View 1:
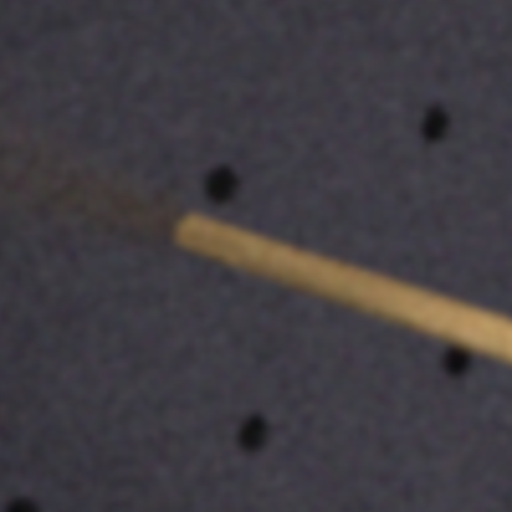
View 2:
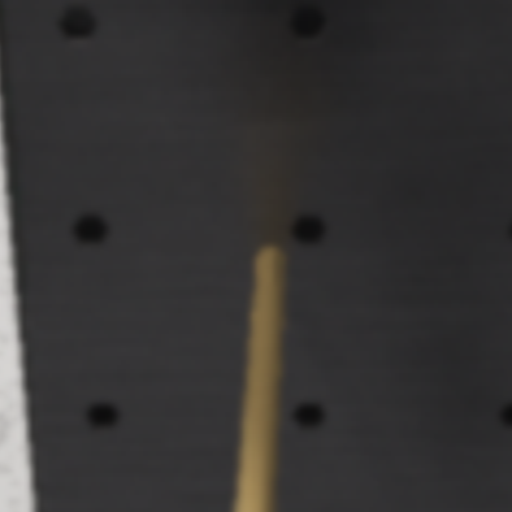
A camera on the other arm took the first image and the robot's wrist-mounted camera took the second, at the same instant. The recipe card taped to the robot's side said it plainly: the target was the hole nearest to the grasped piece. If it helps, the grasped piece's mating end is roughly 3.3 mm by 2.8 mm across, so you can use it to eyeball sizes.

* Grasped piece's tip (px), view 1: [189, 232]
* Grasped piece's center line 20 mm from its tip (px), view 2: [266, 339]
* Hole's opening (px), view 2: [309, 231]
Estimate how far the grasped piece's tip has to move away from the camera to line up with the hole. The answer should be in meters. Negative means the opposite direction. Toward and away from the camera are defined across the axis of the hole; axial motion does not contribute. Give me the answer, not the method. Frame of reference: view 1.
0.002
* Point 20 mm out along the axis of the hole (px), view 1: [362, 229]
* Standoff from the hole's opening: 0.000 m
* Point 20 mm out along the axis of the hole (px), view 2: [307, 310]
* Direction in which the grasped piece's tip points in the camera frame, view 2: [0.00, -0.43, 0.90]
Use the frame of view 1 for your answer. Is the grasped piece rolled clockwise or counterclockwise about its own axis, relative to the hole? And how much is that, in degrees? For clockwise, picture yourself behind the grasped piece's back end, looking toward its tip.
Can't tell exactly from this view: probably between 3° clockwise and 33° counterclockwise. I'd look again from closer, or from another side.
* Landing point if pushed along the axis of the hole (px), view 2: [271, 257]
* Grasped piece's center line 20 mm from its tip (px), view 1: [327, 279]
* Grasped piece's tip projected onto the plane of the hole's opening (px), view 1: [188, 232]
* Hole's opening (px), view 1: [223, 185]
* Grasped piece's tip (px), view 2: [271, 258]
